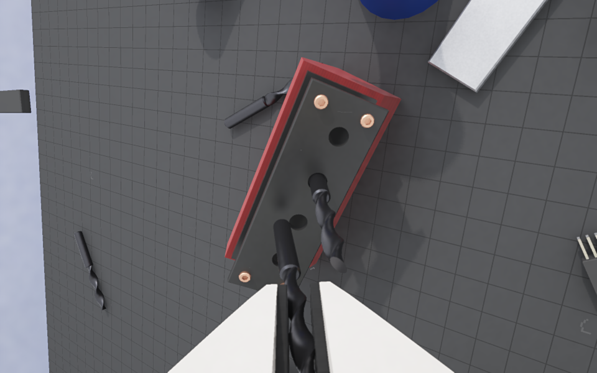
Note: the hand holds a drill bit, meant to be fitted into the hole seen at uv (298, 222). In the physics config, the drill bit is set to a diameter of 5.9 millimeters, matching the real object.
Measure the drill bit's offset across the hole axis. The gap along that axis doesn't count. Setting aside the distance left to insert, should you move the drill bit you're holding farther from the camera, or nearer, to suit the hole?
Farther

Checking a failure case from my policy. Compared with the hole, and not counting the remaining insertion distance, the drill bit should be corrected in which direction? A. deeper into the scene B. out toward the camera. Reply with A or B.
A

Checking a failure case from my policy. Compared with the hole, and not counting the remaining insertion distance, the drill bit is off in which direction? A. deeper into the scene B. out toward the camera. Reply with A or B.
B

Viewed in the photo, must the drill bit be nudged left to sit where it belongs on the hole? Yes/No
No

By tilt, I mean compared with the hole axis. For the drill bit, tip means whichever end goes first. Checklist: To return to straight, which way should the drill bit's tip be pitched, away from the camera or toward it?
The tip should be pitched 3° toward the camera.

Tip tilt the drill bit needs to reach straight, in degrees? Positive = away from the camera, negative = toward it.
-3°

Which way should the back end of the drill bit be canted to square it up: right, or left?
It should be canted left.

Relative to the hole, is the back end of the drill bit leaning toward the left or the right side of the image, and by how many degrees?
Toward the right side, 4 degrees

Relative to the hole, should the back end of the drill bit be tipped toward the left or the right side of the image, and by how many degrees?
Toward the left side, 4 degrees
